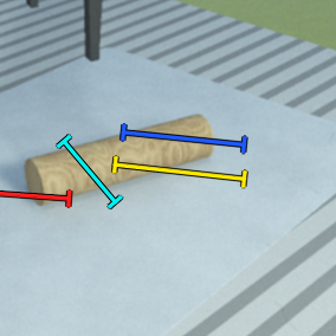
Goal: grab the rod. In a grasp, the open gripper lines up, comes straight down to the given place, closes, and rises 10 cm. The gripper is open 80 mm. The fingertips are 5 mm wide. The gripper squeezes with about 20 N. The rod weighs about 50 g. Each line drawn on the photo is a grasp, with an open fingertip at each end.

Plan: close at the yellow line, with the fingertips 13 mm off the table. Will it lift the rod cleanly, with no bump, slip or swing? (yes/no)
no
